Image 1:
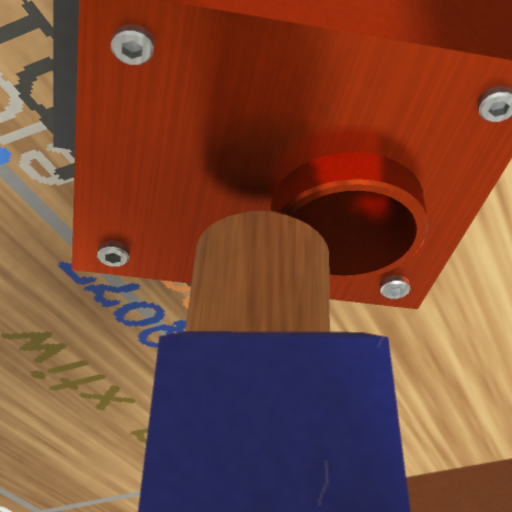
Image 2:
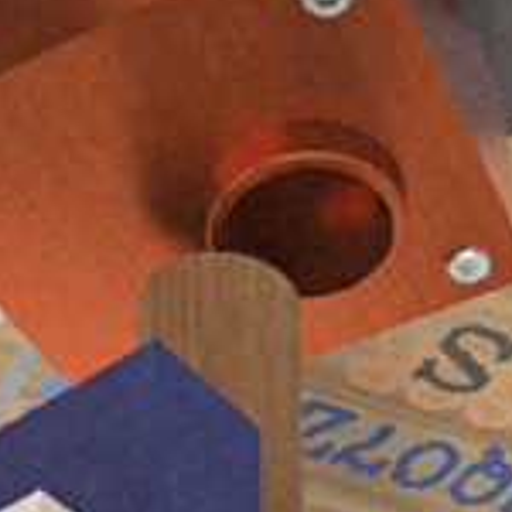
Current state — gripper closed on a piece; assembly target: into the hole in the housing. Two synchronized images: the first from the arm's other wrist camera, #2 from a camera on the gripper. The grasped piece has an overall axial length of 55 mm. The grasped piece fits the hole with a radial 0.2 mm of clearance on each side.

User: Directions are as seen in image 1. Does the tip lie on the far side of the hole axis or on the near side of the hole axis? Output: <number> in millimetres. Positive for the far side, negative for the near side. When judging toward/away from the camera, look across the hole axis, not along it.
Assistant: -1.2

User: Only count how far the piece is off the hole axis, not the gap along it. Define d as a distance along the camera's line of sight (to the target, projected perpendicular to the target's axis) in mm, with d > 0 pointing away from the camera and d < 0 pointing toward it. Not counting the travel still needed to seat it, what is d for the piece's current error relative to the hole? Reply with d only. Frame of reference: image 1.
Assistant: -1.2

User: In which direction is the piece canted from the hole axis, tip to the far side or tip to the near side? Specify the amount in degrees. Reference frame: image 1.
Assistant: Far side, 1°

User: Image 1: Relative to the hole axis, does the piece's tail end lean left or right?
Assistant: Left

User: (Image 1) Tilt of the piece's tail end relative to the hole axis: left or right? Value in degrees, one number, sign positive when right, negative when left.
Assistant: -3
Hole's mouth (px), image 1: [349, 235]
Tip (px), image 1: [263, 244]
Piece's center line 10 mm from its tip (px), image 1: [258, 313]
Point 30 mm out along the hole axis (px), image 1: [373, 473]
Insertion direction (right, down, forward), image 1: [-0.01, -0.76, 0.65]
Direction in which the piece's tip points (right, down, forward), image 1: [0.04, -0.75, 0.66]
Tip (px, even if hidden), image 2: [218, 299]
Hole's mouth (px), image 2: [308, 236]
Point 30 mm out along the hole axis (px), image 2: [330, 488]
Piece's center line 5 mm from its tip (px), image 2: [217, 337]
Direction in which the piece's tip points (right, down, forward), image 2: [0.00, -0.84, 0.54]
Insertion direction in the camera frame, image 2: [-0.05, -0.83, 0.56]
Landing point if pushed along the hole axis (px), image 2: [218, 286]
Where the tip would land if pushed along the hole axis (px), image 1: [263, 234]

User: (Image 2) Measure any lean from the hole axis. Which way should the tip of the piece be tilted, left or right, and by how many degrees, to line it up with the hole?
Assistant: Left, 3 degrees
